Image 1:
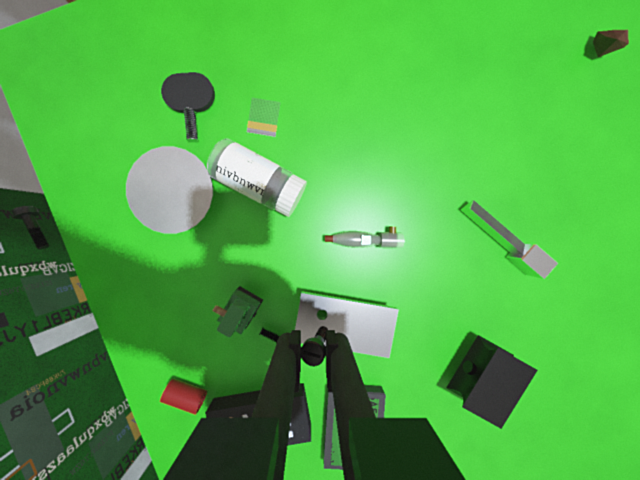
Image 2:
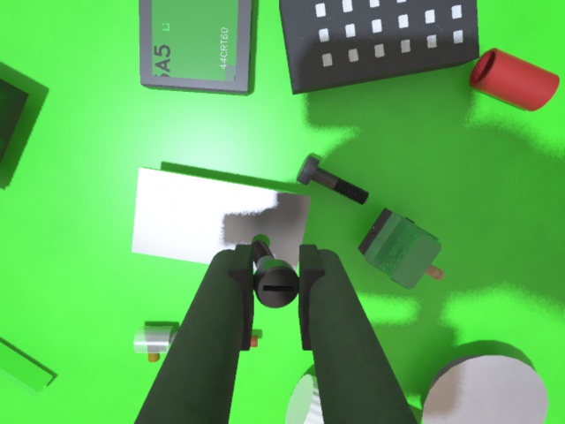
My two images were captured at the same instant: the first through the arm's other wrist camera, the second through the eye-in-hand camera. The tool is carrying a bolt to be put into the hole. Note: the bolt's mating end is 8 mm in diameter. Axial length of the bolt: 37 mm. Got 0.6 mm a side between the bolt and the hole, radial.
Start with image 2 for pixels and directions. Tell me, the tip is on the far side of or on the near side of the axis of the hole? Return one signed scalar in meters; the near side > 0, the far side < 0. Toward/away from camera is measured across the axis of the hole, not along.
0.004
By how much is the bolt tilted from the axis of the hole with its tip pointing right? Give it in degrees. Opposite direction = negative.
-13
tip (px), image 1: (323, 331)
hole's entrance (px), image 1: (322, 314)
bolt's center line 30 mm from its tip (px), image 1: (314, 349)
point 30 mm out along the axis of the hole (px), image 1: (323, 330)
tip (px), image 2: (258, 248)
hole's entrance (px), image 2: (260, 243)
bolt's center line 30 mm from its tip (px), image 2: (273, 278)
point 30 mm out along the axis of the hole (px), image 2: (257, 265)
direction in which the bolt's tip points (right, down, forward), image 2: [-0.24, -0.24, 0.94]
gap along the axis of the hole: 0.022 m
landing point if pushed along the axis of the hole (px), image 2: (260, 234)
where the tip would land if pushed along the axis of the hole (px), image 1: (322, 320)
